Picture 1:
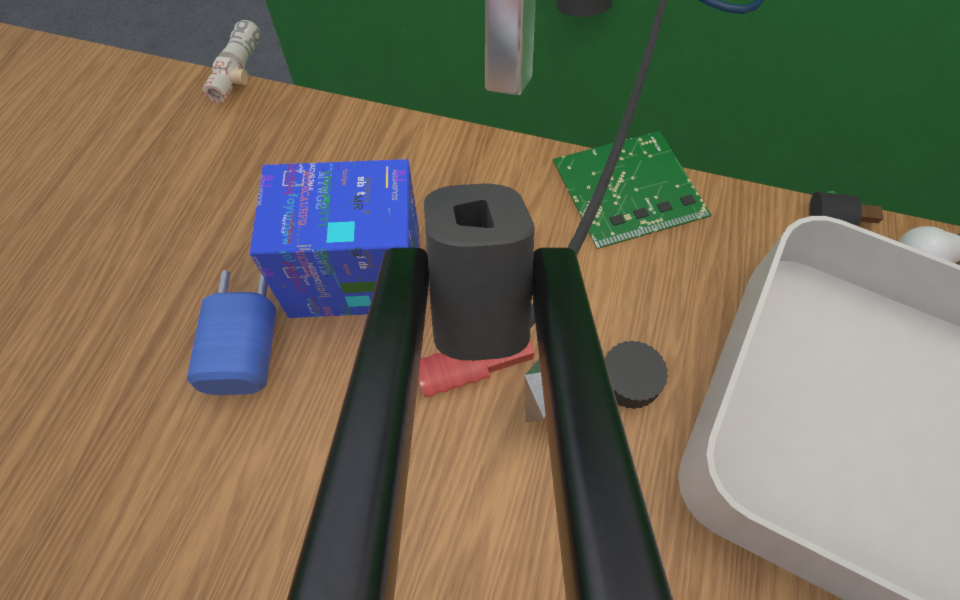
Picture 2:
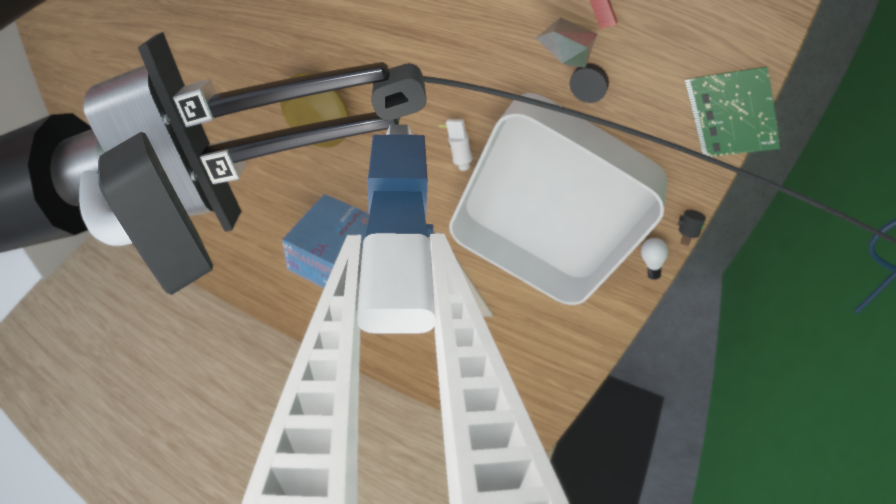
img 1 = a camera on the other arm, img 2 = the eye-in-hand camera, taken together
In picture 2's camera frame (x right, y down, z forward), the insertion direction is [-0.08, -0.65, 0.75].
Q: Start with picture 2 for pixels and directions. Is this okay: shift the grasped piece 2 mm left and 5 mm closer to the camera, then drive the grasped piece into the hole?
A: Not yet. Twist the grasped piece 20 deg counterclockwise, as seen from its tail end. Then make that move, and push it straight in.
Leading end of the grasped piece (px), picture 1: (508, 84)
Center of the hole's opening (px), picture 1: (472, 214)
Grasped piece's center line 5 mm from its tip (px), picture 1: (509, 47)
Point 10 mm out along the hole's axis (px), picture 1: (471, 152)
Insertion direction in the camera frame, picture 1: [0.01, 0.85, 0.53]
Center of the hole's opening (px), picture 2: (395, 99)
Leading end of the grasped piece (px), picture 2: (399, 129)
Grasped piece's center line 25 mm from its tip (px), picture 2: (398, 161)
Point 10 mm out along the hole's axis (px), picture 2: (395, 108)
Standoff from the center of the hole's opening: 20 mm
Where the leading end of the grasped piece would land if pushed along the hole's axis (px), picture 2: (399, 110)
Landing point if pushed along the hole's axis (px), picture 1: (506, 212)

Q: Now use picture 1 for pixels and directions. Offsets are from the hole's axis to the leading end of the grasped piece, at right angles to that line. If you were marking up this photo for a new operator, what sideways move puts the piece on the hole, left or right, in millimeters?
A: Left, 5 mm

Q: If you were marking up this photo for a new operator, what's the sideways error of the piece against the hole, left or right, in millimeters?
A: Right, 5 mm
